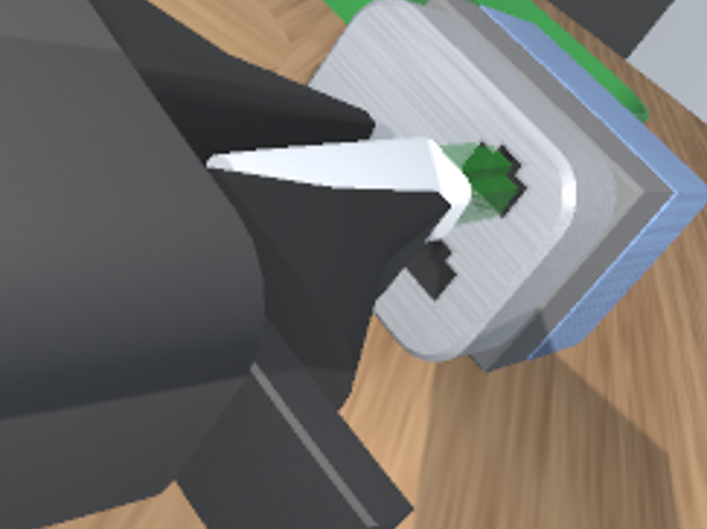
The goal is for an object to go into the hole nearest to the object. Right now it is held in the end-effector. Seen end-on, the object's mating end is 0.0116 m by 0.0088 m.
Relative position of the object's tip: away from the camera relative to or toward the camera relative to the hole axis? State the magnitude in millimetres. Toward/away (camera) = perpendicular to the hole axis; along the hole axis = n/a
away, 0.1 mm
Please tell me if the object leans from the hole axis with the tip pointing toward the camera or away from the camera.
toward
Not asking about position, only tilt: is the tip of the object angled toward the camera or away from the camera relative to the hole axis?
toward
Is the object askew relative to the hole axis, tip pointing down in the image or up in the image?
up
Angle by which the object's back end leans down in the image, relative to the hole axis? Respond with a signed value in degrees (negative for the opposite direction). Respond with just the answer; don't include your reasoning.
6
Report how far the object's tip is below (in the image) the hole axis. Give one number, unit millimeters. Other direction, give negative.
0.0
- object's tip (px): [487, 179]
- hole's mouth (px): [492, 179]
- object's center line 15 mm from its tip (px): [431, 187]
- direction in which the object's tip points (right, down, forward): [0.58, -0.11, 0.80]
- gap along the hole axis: 1.5 mm
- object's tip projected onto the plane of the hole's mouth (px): [491, 179]
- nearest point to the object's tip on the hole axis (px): [488, 179]
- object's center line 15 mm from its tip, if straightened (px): [438, 177]
